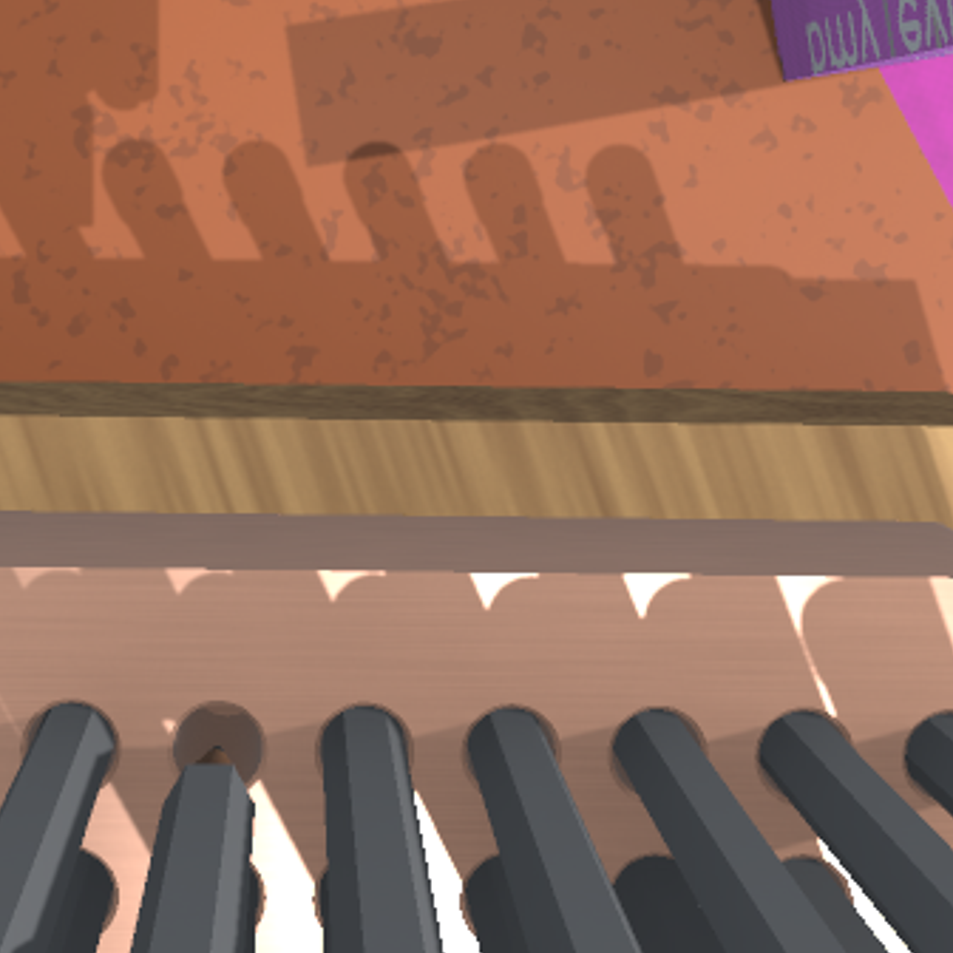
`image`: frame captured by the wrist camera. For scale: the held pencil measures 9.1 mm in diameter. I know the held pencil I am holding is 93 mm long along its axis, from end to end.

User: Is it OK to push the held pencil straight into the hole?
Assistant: Yes. It's lined up and straight, so guide it straight in.
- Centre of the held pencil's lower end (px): (217, 749)
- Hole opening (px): (217, 750)
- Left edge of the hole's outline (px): (173, 744)
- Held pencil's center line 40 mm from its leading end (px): (192, 918)
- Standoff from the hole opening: 0.2 mm
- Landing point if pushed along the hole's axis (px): (217, 748)
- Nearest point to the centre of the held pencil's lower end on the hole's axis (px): (217, 751)
